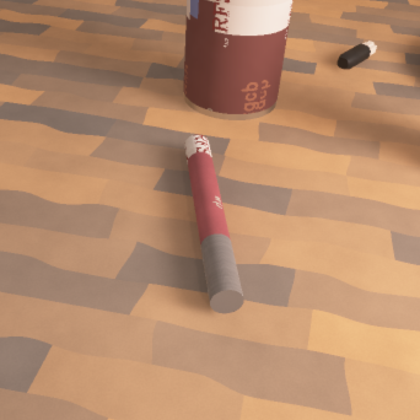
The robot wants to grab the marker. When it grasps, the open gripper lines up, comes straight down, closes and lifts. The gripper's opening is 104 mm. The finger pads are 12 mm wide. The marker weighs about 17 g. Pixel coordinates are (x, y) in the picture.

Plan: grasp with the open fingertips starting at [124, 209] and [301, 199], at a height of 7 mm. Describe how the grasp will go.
It's held firmly, and lifts cleanly.
